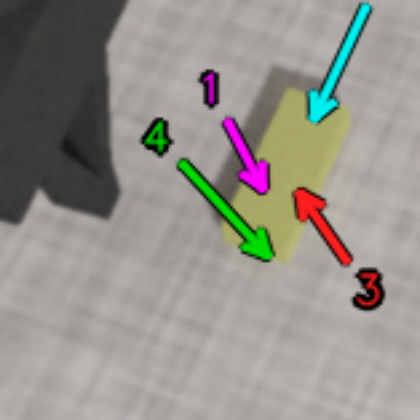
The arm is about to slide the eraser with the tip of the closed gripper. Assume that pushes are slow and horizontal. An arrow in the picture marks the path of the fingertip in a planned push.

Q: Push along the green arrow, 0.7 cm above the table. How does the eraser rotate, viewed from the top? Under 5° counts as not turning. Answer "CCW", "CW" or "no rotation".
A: CCW
